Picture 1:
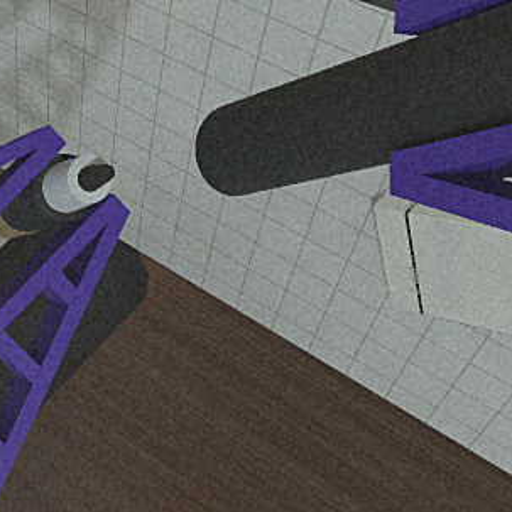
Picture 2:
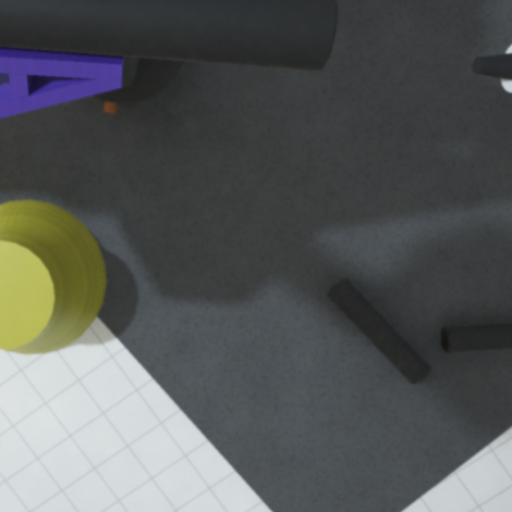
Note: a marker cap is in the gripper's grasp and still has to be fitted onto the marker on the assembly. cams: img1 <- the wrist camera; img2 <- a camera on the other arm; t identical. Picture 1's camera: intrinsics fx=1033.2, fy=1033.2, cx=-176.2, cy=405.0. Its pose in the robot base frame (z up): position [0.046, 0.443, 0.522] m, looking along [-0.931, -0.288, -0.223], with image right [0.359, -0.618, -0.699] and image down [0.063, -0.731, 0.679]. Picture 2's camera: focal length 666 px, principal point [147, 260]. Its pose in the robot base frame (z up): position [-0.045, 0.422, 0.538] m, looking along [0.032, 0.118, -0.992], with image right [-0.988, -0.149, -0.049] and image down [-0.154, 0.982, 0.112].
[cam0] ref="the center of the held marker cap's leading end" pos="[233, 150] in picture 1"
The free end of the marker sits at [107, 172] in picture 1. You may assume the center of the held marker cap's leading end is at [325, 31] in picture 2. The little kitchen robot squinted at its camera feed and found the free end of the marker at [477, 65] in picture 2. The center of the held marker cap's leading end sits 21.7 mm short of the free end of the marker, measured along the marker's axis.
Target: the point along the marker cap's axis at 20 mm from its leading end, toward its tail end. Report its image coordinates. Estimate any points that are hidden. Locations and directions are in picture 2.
[196, 20]

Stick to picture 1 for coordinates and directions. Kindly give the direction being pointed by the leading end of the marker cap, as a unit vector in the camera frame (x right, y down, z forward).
[-0.26, -0.06, 0.96]

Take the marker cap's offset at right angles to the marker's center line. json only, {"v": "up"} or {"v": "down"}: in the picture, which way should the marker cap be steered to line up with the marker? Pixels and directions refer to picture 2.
{"v": "down"}

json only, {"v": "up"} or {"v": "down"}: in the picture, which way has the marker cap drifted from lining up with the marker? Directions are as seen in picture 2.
{"v": "up"}

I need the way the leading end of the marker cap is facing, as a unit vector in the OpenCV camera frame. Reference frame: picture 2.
[1.00, 0.07, 0.03]

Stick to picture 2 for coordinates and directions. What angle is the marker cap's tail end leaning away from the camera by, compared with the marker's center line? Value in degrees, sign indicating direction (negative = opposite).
5

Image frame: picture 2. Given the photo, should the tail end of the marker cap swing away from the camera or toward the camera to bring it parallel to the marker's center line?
Toward

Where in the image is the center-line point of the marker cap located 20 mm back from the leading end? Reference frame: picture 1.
[346, 118]

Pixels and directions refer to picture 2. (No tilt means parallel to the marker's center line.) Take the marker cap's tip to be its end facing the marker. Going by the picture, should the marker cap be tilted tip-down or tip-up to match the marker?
tip-up

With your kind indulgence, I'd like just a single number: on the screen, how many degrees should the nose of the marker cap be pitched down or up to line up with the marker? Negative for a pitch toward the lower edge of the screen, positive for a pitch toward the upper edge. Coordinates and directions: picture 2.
+2°

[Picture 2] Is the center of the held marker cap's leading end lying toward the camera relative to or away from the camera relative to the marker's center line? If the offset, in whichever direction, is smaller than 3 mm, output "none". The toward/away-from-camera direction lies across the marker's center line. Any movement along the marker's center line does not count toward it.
Away

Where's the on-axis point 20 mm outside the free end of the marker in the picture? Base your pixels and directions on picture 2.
[349, 60]

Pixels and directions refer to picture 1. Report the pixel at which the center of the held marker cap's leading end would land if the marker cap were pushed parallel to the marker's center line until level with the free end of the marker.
[155, 175]

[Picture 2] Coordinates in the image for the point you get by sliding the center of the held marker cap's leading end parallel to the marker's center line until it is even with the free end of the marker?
[458, 36]

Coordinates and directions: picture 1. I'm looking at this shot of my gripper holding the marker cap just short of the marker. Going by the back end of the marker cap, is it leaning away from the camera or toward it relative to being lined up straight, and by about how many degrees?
Away from the camera, 6°

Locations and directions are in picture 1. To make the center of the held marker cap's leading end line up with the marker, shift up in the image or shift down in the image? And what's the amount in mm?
Up, 3 mm
